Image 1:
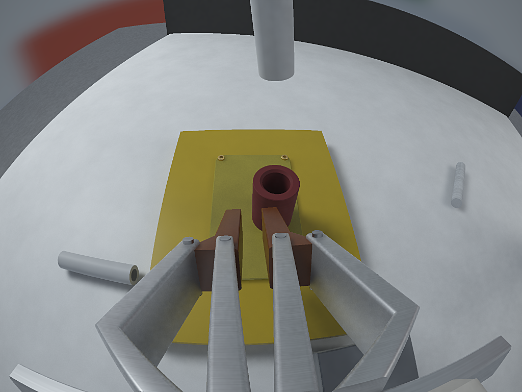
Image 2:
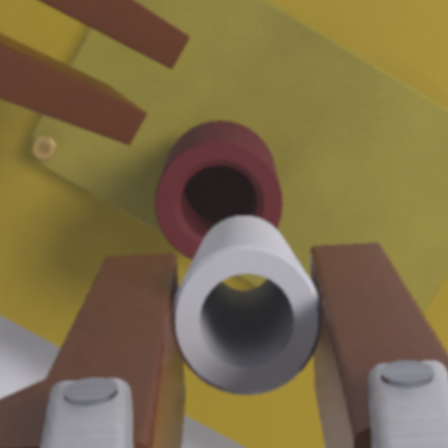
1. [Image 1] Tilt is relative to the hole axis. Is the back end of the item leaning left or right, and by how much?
Left, 7°
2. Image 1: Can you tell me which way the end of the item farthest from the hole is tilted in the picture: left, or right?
Left
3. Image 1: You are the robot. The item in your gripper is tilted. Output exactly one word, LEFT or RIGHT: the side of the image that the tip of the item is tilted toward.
RIGHT
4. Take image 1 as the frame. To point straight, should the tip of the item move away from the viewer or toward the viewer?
toward
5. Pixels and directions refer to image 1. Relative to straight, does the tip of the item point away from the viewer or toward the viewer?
away
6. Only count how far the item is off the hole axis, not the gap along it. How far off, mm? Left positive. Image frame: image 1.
6.5 mm
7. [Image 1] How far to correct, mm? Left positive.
-6.5 mm
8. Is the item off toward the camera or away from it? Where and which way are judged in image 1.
away
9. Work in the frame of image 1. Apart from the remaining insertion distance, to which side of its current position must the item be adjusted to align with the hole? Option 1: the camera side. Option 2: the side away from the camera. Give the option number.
1
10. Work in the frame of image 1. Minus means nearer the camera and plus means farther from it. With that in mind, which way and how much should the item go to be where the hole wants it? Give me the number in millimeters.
-1.4 mm
